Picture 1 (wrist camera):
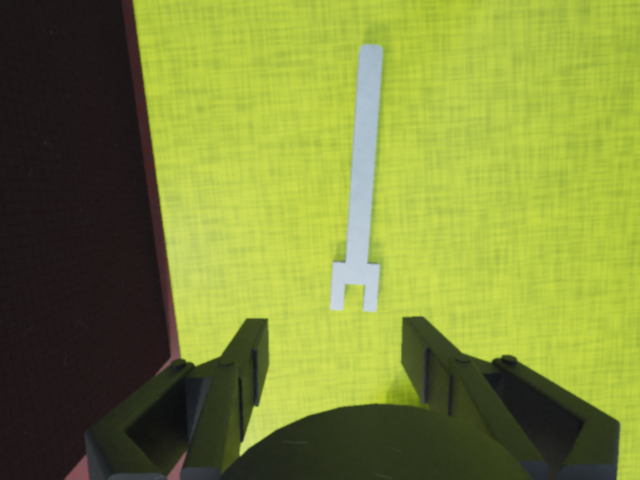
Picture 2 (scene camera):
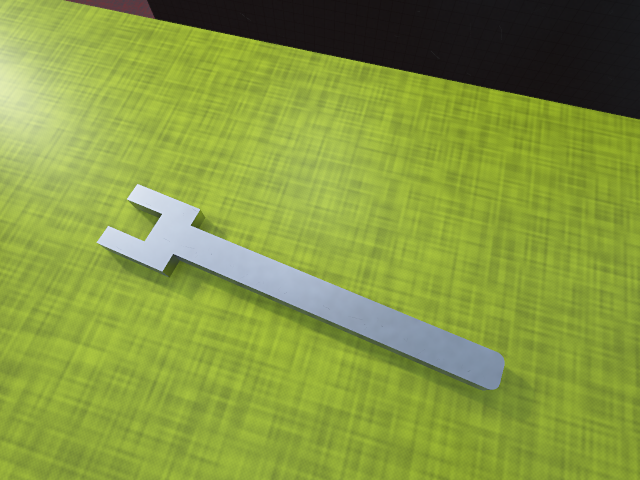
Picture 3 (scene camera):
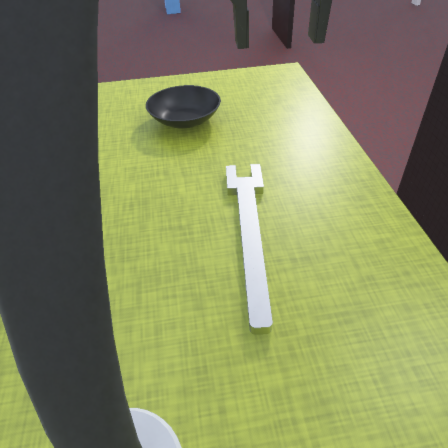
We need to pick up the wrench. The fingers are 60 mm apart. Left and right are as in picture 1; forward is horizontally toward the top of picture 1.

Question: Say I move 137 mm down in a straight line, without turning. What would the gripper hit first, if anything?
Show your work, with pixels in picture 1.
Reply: Path of the gripper's tip: (335, 340) to (324, 272)
Height above the table: 182 mm to 45 mm
Nothing is in the way.
Answer: Nothing
